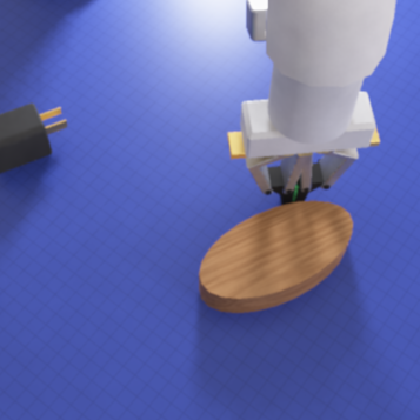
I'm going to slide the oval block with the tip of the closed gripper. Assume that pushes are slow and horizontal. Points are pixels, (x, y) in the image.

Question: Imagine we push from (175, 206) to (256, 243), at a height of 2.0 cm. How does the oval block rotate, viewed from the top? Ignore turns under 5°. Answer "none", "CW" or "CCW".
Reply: none
